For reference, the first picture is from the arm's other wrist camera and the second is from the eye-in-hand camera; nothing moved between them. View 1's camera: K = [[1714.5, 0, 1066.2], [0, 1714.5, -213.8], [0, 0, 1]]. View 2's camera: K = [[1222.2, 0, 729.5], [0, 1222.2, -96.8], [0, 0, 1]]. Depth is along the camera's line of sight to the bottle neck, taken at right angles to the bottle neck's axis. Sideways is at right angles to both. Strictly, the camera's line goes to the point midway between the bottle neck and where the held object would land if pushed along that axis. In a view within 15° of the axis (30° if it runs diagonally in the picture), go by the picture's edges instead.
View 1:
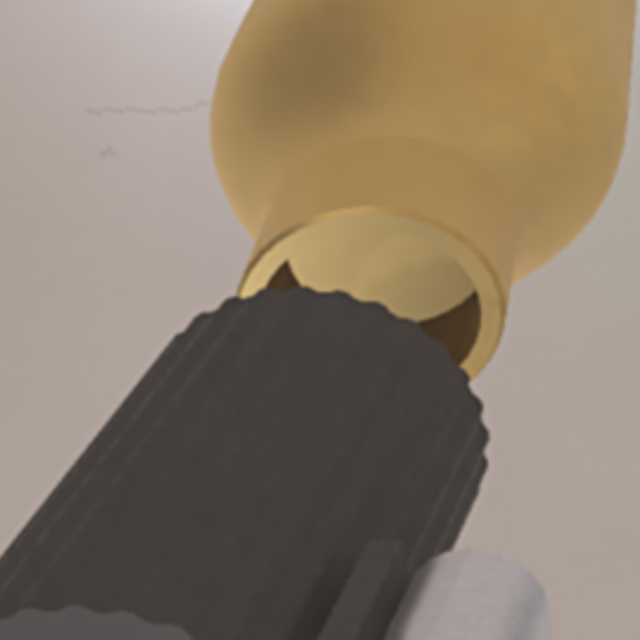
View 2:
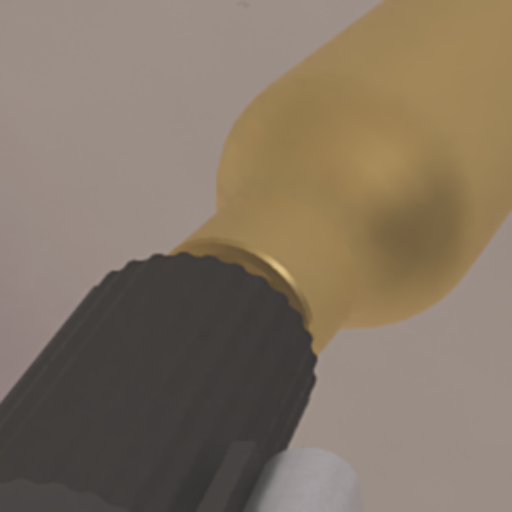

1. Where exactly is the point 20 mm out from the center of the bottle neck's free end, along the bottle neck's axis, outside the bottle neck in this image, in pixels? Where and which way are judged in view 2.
(119,432)

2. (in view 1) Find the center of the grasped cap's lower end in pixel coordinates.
(320,429)

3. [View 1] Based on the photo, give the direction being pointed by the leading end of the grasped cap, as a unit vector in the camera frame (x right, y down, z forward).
[0.00, -0.32, 0.95]

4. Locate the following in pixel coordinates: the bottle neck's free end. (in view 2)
(230,320)

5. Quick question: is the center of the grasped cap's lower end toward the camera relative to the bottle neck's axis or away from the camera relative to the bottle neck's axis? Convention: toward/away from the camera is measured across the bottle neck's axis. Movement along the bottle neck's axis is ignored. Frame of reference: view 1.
Away

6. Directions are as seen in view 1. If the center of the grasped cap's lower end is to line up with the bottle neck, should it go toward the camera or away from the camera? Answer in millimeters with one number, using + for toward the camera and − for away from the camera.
3

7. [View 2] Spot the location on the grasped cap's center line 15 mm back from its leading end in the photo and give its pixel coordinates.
(134,456)

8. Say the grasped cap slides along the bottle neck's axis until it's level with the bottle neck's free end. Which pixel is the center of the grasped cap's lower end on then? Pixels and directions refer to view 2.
(247,303)

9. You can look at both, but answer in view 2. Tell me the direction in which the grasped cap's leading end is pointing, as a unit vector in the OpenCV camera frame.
[0.00, -0.32, 0.95]

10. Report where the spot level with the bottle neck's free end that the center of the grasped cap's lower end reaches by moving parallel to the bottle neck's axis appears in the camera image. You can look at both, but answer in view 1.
(344,346)

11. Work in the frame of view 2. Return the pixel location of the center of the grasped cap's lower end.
(196,355)

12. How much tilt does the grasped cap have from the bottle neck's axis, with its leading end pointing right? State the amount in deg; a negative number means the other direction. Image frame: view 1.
11

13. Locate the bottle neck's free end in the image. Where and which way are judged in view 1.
(371,318)

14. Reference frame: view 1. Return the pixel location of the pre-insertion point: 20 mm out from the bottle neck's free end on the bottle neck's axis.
(323,492)

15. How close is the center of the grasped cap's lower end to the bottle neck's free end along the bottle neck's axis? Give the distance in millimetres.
10 mm
